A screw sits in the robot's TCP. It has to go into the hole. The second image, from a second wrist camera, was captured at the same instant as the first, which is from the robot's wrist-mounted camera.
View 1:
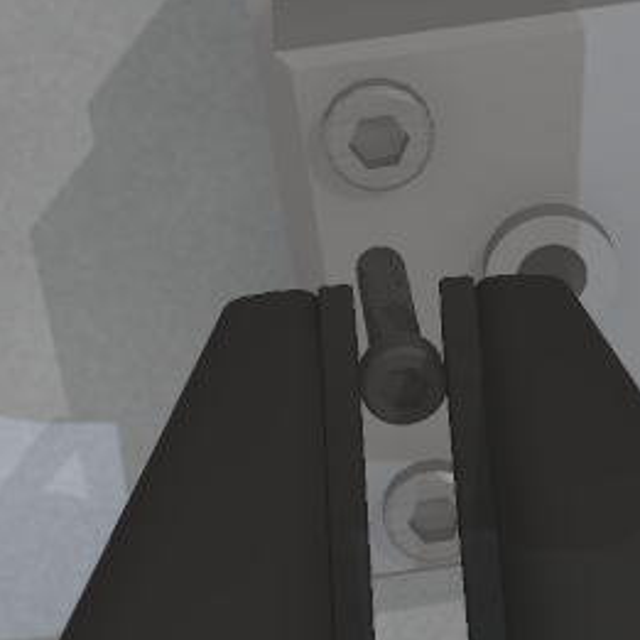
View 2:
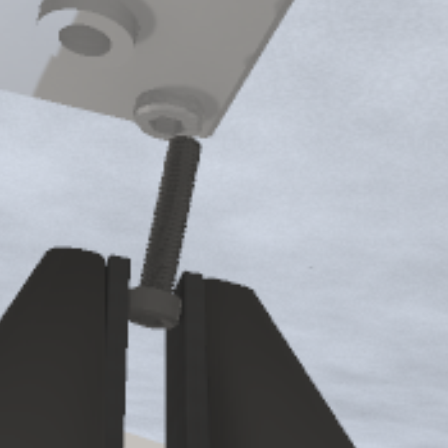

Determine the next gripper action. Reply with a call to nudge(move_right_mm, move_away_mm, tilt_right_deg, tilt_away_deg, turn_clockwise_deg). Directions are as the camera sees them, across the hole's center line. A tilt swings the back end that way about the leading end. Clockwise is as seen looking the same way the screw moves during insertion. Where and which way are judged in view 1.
nudge(10.1, 5.1, -2, 0, 0)

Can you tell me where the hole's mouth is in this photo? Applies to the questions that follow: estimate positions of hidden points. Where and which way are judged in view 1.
[552, 277]

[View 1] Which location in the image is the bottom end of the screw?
[380, 267]

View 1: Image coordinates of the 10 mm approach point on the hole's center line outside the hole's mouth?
[572, 345]

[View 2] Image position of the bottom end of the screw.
[185, 143]

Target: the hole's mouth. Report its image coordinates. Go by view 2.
[84, 40]

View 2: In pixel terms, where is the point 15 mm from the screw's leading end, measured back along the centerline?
[152, 304]

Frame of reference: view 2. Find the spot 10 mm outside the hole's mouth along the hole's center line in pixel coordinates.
[61, 149]

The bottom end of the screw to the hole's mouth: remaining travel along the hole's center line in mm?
4.7 mm

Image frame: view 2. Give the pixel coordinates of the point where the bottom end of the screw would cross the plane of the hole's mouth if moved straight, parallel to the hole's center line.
[193, 96]

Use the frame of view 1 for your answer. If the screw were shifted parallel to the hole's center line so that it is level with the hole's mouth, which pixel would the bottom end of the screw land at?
[376, 237]
